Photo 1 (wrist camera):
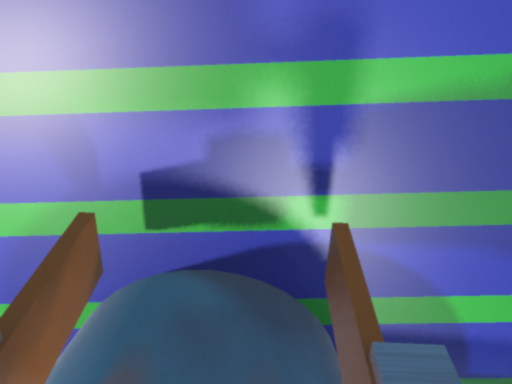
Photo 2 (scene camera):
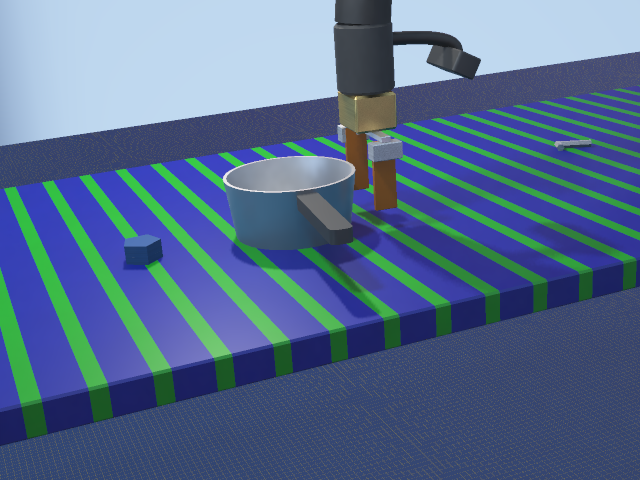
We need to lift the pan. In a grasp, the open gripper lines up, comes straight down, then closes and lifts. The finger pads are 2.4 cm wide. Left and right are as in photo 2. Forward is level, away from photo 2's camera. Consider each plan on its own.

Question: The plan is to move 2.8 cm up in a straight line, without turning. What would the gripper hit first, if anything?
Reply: Nothing

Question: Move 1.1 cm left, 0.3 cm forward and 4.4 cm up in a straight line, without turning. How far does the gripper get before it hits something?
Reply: All the way
